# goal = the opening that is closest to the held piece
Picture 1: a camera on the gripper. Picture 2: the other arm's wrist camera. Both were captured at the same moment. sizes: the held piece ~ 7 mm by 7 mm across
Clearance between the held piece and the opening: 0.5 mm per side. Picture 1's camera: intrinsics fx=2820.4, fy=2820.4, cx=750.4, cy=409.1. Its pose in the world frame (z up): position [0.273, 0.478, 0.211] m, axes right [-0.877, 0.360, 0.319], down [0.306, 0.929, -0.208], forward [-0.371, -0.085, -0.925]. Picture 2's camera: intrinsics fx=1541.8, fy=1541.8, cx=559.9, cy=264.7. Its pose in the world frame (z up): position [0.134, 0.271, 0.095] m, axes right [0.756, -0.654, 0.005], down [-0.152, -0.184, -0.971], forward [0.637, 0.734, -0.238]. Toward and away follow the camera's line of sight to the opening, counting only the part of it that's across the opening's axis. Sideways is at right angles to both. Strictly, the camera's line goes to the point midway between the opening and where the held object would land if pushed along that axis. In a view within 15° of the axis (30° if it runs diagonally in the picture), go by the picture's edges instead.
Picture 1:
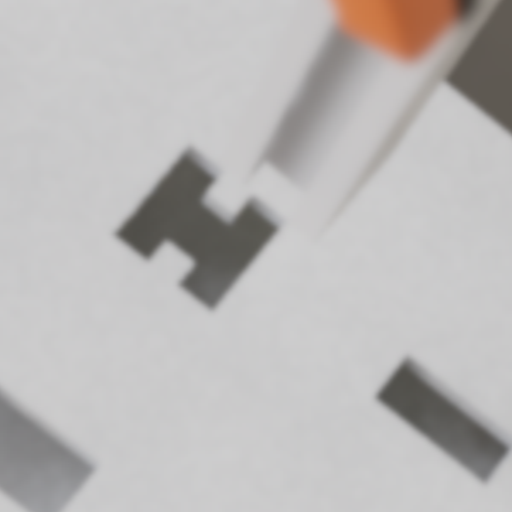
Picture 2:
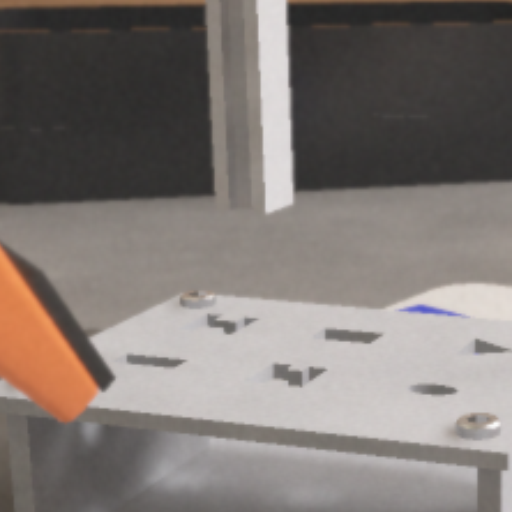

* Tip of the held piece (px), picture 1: (305, 159)
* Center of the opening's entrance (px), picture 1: (200, 227)
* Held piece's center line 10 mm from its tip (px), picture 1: (336, 106)
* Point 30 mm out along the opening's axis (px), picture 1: (276, 81)
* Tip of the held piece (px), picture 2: (254, 206)
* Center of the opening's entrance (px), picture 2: (287, 374)
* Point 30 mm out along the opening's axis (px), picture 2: (278, 146)
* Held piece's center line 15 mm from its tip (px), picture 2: (249, 88)
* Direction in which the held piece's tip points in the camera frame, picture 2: [-0.01, 0.97, 0.24]
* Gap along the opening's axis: 22.1 mm
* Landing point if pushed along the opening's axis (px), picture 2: (262, 372)
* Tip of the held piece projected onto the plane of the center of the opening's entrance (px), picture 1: (246, 258)

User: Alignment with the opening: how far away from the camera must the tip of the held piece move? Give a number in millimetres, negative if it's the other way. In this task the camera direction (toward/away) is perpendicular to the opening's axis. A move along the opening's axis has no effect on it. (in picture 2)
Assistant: -1.4

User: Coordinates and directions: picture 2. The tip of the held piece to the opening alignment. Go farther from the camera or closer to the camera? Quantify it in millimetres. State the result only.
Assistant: 1.4 mm closer

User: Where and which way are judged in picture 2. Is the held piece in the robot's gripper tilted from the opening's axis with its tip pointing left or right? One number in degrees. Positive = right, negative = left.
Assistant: 0

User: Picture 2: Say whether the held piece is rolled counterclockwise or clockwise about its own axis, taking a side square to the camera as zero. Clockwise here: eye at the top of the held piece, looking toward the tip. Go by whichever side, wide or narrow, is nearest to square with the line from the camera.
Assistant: Clockwise

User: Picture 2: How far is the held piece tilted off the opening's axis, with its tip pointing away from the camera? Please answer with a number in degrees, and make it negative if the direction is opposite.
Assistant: 0

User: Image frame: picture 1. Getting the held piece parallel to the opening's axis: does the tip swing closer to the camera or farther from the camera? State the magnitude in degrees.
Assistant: 0°
